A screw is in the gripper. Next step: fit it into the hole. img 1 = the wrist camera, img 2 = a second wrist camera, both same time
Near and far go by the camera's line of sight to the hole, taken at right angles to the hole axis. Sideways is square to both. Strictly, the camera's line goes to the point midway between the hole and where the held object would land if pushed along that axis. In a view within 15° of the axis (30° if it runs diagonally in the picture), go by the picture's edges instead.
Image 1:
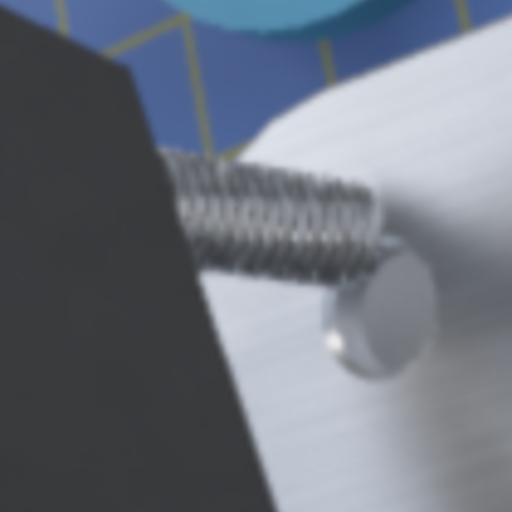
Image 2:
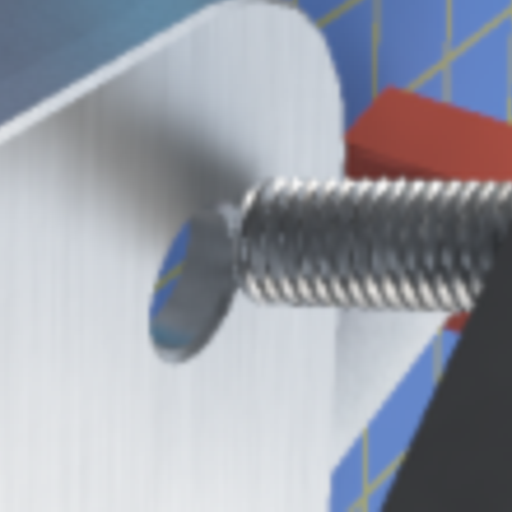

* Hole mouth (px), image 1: [379, 307]
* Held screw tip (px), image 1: [350, 235]
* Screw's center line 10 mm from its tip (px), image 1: [201, 213]
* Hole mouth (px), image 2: [198, 282]
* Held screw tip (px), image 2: [262, 241]
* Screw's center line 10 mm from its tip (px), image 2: [440, 246]
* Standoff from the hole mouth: 0.9 mm
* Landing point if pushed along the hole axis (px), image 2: [248, 236]
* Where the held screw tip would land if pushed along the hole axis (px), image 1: [359, 237]

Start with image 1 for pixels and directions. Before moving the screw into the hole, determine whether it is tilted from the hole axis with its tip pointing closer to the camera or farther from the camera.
Closer

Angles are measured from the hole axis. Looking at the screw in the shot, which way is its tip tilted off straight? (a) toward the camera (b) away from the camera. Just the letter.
a

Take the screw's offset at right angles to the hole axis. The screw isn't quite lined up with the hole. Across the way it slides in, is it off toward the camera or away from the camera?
away

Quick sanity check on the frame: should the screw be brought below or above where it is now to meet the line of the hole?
Below

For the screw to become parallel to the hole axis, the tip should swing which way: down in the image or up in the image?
Down

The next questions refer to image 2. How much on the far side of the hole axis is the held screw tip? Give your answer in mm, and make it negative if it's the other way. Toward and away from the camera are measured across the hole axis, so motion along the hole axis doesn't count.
3.0
